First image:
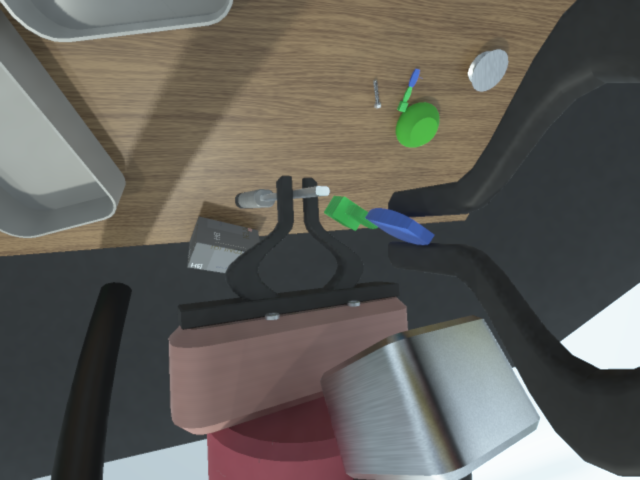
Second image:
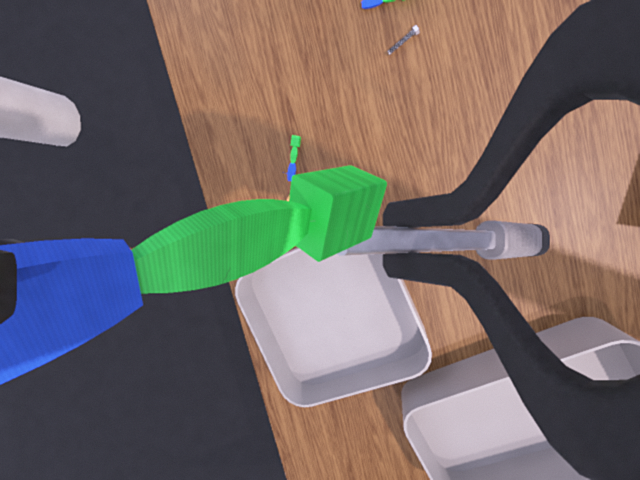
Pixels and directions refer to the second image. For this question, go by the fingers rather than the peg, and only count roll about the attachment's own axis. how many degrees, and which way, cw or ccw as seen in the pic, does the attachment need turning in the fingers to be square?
31° ccw
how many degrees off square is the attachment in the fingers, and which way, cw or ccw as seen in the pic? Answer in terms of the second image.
31° cw
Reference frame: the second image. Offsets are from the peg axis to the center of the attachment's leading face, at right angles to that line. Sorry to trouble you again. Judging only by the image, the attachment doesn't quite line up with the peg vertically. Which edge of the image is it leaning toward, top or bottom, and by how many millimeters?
Top, 6.3 mm
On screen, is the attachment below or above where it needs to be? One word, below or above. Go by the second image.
above
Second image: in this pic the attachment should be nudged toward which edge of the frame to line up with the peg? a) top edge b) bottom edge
b
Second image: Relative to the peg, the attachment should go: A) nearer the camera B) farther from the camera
B
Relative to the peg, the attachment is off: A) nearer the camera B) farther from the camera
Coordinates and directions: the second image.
A
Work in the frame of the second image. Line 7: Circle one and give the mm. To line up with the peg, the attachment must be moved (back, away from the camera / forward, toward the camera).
Back, away from the camera, 6.3 mm
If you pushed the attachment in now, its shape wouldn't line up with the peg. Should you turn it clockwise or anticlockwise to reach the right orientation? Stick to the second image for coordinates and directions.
Turn it anticlockwise.
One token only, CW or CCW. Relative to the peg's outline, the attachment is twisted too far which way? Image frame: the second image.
CW
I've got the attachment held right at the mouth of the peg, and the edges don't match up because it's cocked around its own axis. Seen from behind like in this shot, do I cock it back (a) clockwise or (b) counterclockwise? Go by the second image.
b
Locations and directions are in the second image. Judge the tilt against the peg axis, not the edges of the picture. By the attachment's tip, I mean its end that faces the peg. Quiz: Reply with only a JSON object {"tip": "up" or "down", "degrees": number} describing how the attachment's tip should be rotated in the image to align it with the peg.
{"tip": "down", "degrees": 15}
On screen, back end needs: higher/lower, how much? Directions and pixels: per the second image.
Higher, 15°
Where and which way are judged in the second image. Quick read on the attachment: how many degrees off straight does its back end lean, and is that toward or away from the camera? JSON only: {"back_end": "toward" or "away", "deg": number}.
{"back_end": "toward", "deg": 6}
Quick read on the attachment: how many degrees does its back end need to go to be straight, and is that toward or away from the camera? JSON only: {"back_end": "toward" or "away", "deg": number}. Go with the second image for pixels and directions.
{"back_end": "away", "deg": 6}
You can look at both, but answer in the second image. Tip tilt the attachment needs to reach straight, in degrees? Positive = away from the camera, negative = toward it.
-6°
